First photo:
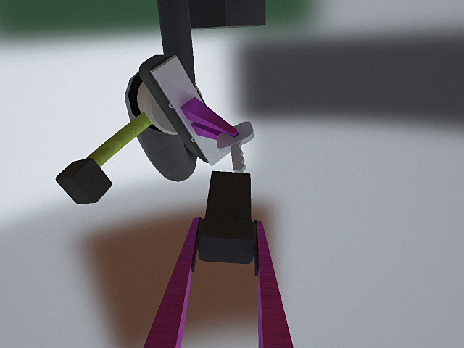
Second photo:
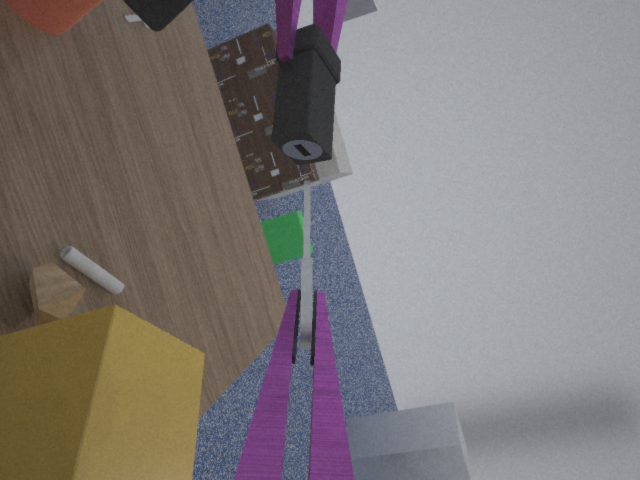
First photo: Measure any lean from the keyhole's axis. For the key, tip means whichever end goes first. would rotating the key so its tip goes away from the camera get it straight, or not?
yes
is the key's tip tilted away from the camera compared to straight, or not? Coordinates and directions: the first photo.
no
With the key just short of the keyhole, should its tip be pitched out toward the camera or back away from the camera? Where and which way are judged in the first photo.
Back away from the camera
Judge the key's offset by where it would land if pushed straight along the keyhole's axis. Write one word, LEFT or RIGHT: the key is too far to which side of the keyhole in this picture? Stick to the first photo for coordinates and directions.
RIGHT
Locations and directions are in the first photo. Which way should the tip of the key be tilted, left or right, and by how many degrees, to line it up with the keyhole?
Left, 5 degrees
